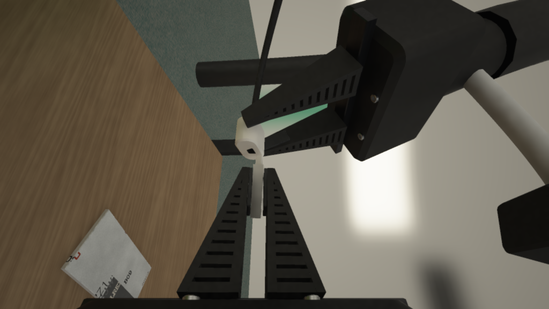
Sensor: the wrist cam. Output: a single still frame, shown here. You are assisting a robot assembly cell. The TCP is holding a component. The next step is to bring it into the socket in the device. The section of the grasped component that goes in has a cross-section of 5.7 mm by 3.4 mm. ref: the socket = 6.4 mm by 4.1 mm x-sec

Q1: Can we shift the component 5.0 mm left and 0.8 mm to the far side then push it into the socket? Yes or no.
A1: No. Swing the component's back end 13 degrees to the near side, pivoting on its leading end. Roll it 11 degrees counterclockwise, as seen from its back end. Then make that move, and push it straight in.
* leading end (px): (259, 156)
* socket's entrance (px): (250, 151)
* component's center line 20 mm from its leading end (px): (257, 192)
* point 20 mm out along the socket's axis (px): (248, 183)
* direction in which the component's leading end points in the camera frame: [0.03, -0.96, 0.28]
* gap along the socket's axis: 3.6 mm
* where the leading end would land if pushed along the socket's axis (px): (259, 151)
